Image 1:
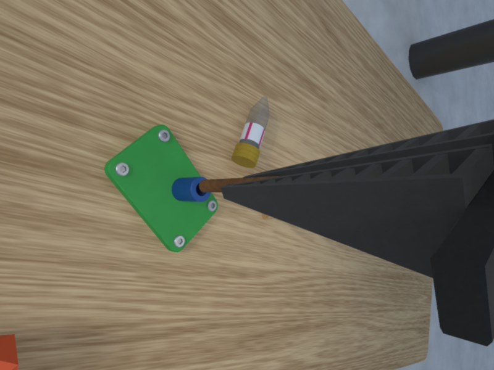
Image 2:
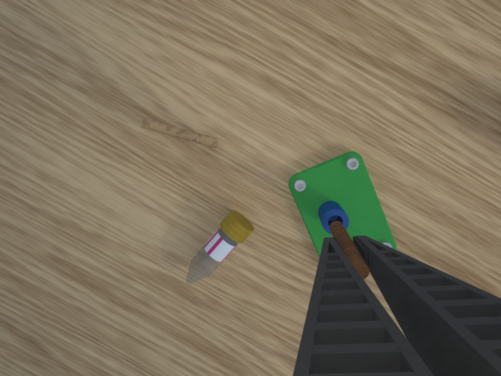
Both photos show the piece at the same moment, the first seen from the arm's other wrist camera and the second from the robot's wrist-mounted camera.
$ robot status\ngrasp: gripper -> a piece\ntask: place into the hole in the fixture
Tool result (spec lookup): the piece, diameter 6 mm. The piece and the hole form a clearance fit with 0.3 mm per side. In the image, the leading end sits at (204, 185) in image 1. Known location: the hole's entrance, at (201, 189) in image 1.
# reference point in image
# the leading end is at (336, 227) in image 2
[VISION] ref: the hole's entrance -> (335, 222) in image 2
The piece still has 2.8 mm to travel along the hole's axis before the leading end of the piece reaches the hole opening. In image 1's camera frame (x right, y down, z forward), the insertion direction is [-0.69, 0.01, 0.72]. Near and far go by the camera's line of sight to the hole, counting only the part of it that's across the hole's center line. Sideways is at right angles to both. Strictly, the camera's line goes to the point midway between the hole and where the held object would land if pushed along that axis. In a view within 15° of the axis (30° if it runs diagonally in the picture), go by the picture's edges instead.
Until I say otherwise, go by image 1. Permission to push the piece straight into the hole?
Not yet. Move the piece 1.5 mm toward the bottom of the picture. Then guide it straight in.
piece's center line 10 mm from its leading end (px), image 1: (217, 185)
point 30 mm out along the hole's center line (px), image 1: (245, 188)
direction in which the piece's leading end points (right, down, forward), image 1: [-0.69, 0.01, 0.72]
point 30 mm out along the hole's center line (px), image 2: (348, 245)
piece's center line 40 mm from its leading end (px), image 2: (355, 264)
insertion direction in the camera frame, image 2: [0.10, -0.19, 0.98]
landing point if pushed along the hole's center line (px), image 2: (335, 225)
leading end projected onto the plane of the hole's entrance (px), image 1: (200, 186)
